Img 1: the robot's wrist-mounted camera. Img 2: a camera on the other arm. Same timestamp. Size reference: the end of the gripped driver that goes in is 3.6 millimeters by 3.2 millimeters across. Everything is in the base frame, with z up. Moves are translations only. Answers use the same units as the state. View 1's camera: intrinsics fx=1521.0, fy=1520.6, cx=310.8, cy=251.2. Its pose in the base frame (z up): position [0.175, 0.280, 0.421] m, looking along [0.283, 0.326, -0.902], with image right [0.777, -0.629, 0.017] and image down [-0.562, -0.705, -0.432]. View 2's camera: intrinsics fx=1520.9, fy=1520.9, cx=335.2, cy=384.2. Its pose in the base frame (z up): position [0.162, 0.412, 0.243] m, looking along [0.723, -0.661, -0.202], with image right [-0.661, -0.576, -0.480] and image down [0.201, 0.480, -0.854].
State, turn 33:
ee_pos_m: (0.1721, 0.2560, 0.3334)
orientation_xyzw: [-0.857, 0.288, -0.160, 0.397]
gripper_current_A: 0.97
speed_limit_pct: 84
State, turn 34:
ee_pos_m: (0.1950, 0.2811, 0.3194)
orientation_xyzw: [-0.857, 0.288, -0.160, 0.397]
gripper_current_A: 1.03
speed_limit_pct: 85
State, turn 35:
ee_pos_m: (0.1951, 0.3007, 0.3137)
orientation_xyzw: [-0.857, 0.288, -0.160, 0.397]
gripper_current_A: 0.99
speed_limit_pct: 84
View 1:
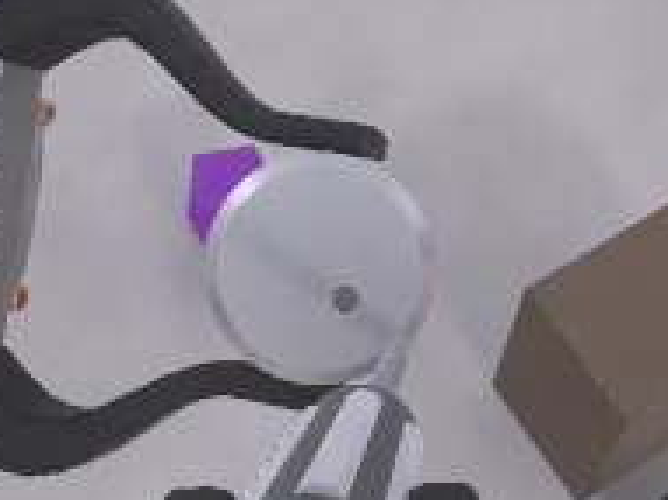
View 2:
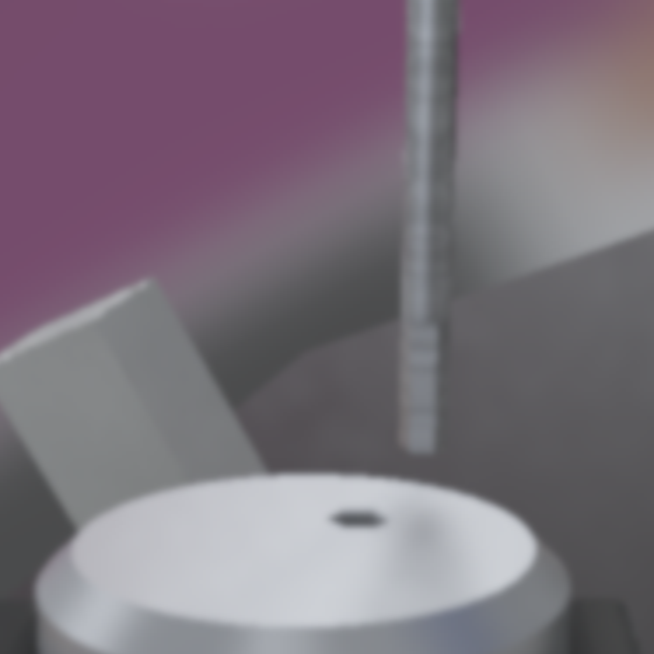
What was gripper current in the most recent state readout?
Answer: 0.99 A
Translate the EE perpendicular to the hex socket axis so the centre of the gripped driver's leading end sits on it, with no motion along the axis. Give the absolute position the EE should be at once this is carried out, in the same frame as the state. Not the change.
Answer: (0.1924, 0.3103, 0.3161)
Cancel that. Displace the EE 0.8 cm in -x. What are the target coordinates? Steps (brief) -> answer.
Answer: Now at (0.1951, 0.3007, 0.3137)
Move by (-0.0080, 0.0000, 0.0000)
x: 0.1951 - 0.0080 = 0.1871
y: 0.3007 + 0.0000 = 0.3007
z: 0.3137 + 0.0000 = 0.3137
So: (0.1871, 0.3007, 0.3137)
